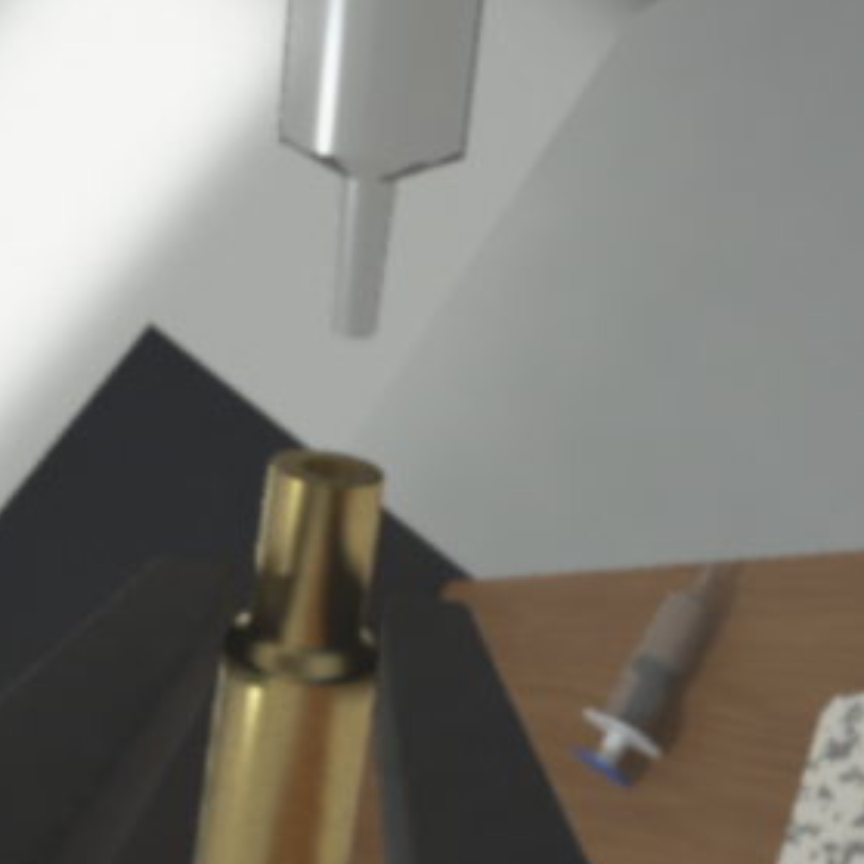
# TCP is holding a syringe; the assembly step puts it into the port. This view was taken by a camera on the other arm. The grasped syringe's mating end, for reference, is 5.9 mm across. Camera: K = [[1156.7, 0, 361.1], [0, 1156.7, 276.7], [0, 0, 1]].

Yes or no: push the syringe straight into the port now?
No. Tilt the syringe's rear end 3 degrees right and 5 degrees to the far side, pivoting on its leading end. Shift the syringe 0.5 mm left and 1.3 mm to the far side. Then slide it straight in.
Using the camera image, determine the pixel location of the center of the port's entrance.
[327, 468]
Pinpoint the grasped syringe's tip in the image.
[352, 332]
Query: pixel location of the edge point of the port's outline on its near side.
[326, 477]
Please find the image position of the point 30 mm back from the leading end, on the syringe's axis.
[381, 39]
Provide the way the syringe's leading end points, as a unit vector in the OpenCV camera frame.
[-0.10, 0.97, 0.23]
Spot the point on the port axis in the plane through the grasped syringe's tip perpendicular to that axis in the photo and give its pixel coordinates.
[347, 329]
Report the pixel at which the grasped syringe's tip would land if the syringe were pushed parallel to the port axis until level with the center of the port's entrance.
[332, 472]
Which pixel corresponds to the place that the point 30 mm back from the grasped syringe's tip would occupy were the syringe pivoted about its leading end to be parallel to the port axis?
[394, 41]
